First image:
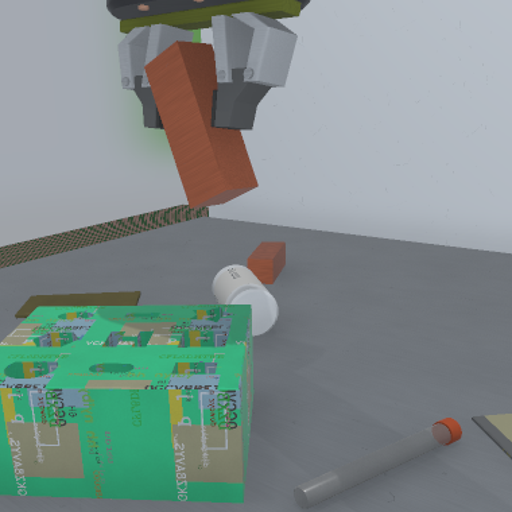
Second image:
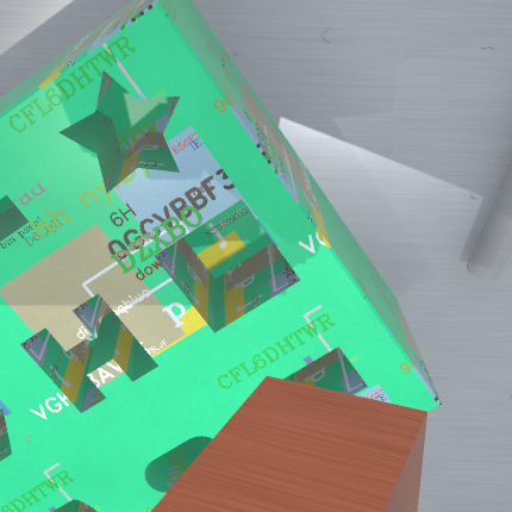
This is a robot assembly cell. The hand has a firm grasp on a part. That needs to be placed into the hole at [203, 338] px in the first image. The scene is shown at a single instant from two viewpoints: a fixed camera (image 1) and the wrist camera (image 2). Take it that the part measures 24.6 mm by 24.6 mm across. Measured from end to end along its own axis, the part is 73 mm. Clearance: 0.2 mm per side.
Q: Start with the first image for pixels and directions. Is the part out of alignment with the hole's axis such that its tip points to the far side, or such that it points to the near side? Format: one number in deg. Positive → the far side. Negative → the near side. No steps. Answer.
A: -19.5
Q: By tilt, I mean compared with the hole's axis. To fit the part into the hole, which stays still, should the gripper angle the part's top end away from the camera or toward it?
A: Angle the top end 19.5 degrees toward the camera.
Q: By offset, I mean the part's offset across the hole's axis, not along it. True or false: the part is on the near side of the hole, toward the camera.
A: True
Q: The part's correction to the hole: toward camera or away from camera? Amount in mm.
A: Away from camera, 9.2 mm.
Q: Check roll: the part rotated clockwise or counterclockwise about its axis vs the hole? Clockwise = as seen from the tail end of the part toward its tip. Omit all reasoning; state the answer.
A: clockwise
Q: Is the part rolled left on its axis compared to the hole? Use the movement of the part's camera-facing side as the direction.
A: yes
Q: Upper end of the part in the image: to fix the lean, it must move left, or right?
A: right
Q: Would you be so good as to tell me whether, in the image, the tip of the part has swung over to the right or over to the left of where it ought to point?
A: It has swung 15.6° over to the right.
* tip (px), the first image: (224, 197)
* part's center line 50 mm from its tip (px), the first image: (192, 100)
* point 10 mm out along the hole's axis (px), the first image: (202, 321)
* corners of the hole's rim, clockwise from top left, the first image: (183, 330), (228, 330), (225, 347), (177, 347)
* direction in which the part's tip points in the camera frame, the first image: [0.31, 0.95, -0.02]
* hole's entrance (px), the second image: (227, 268)
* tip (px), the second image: (339, 464)
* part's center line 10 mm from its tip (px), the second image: (318, 501)
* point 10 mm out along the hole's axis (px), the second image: (228, 286)
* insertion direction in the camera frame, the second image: [0.00, -0.37, 0.93]
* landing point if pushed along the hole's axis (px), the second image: (297, 260)
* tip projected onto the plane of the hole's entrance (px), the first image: (229, 343)
